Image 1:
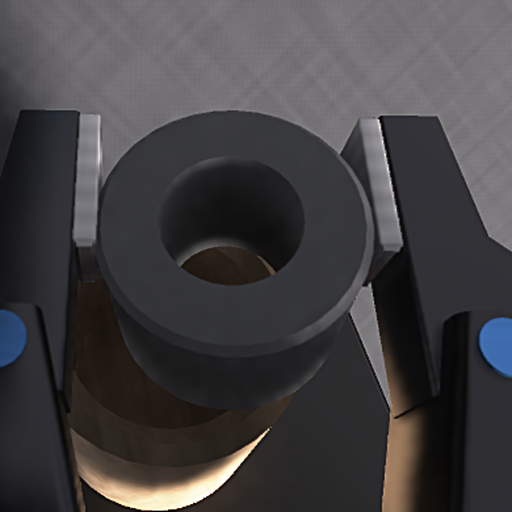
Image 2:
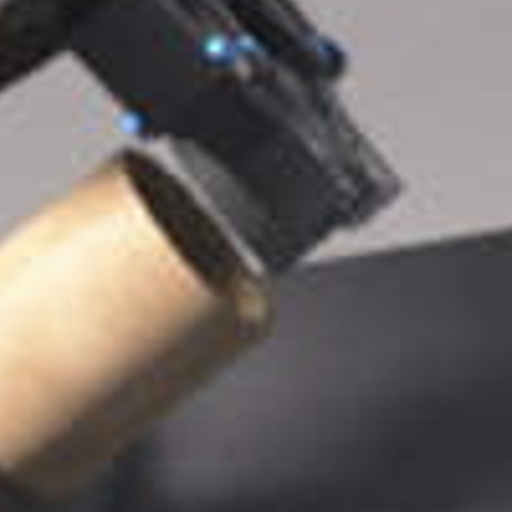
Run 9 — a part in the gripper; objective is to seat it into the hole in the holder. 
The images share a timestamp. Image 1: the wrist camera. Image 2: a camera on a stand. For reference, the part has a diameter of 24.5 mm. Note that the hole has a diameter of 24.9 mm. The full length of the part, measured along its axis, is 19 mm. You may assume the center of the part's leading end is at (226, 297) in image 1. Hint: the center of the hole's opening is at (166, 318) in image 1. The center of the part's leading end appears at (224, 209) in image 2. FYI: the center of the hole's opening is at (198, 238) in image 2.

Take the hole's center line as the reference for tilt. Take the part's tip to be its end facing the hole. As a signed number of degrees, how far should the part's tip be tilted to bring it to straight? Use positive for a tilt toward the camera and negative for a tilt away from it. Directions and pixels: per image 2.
-6°
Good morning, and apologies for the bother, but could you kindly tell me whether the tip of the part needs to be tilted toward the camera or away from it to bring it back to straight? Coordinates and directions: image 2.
Away
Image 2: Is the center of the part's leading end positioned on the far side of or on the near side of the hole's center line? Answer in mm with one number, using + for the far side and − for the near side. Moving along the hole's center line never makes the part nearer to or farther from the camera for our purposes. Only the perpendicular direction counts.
-6.1
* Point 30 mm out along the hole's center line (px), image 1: (187, 188)
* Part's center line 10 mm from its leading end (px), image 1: (228, 260)
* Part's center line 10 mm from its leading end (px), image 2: (279, 164)
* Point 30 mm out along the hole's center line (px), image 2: (360, 106)
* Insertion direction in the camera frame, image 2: [-0.75, 0.62, 0.22]
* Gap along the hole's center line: 7.0 mm
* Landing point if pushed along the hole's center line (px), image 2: (186, 239)
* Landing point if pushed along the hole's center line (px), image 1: (218, 320)
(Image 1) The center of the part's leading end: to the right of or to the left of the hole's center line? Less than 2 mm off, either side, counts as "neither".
Right
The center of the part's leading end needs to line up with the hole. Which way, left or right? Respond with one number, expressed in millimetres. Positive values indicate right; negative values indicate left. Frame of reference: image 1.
-6.0
